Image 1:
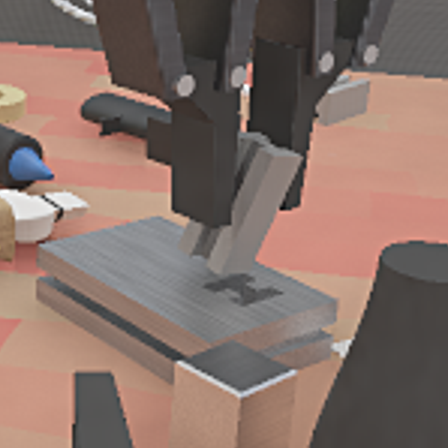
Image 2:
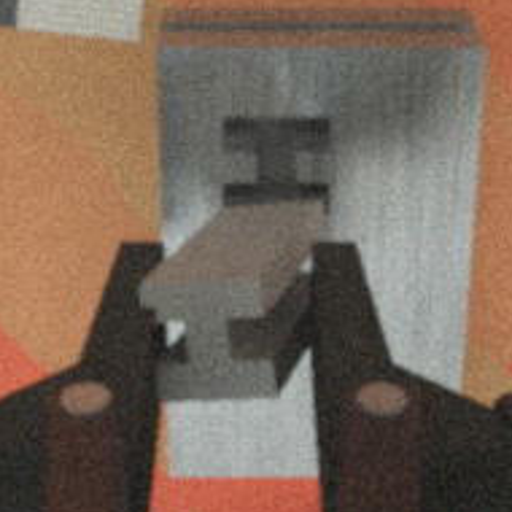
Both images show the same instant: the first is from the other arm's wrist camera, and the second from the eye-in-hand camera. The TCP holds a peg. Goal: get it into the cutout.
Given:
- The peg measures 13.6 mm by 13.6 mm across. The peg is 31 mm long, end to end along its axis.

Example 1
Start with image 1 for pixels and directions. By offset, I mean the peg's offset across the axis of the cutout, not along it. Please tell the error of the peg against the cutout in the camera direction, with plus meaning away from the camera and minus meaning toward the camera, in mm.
+7.2 mm
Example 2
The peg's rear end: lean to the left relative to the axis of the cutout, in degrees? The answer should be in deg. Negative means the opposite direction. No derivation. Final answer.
-18
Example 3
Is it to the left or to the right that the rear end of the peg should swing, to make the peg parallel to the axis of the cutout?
left
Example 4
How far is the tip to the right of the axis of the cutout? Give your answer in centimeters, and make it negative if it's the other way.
-0.78
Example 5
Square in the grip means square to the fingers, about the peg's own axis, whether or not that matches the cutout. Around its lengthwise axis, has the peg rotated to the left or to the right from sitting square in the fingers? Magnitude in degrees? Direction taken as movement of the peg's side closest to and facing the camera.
9° right
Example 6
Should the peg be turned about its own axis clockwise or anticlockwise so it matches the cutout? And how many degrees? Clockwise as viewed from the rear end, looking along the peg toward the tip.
11° clockwise
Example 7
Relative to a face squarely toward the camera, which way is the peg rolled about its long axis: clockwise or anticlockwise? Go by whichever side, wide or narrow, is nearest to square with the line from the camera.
clockwise
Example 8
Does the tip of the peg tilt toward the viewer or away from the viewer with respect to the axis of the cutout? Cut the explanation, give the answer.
toward
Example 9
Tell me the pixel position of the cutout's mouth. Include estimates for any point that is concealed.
x=243, y=289
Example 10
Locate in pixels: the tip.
x=213, y=259
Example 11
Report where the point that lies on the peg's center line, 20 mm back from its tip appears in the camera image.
x=246, y=186
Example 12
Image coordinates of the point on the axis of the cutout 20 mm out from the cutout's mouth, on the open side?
x=251, y=210
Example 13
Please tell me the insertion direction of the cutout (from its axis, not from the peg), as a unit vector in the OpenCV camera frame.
[-0.02, 0.90, 0.43]
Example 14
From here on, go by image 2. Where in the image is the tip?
x=279, y=254
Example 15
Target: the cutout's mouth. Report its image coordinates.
x=276, y=167
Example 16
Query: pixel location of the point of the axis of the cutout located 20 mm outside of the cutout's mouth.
x=279, y=239
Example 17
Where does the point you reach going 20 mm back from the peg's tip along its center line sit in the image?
x=236, y=306
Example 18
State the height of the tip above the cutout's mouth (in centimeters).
0.39
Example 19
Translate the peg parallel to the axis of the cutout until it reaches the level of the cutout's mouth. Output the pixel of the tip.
x=278, y=240
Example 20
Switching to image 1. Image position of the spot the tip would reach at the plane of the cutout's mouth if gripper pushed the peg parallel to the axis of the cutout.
x=211, y=274
